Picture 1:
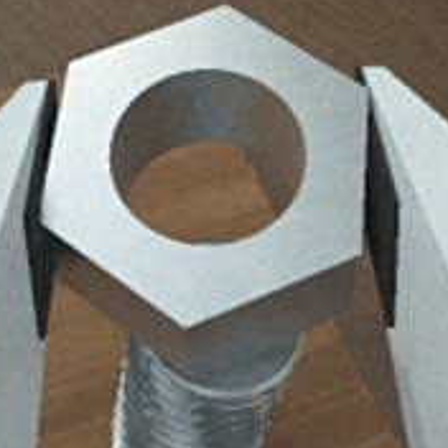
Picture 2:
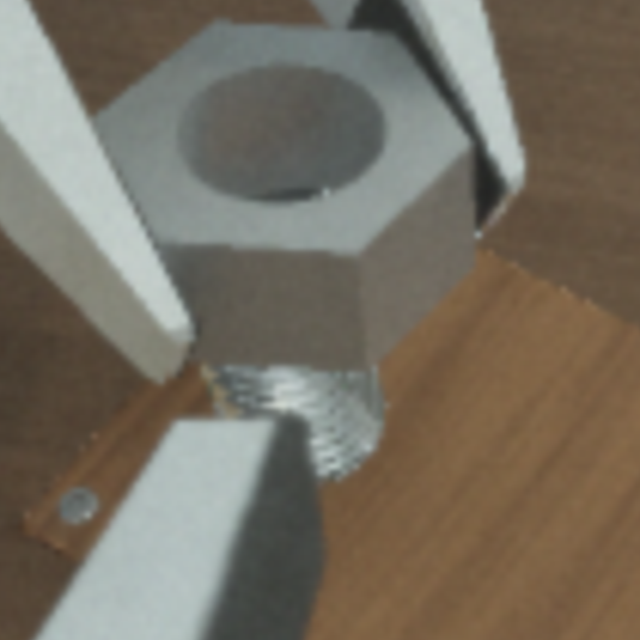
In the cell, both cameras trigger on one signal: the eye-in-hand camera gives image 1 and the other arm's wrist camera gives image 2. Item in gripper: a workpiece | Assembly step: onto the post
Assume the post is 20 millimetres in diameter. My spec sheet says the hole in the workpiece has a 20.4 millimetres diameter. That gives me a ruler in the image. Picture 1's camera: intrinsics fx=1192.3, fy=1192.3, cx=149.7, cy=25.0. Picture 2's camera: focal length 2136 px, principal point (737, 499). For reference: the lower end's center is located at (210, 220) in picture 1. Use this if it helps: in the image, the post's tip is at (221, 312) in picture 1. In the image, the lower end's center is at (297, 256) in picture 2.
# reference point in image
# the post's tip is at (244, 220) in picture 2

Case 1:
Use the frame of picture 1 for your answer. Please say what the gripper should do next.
Tilt the workpiece's upper end 7 degrees right and 8 degrees farther from the camera, pivoting on its lower end. Move the workpiece 0.41 cm right and 0.90 cm closer to the camera. Then push it straight on.
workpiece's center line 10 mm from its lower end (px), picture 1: (208, 182)
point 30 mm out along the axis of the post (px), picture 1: (266, 170)
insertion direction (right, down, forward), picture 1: [-0.09, 0.63, 0.77]
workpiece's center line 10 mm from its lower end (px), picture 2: (288, 185)
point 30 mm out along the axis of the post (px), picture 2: (183, 30)
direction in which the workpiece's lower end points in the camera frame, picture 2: [-0.07, 0.63, 0.77]
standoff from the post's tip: 0.33 cm
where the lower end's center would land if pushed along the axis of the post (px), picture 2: (302, 275)
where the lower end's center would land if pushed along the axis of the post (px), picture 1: (206, 235)
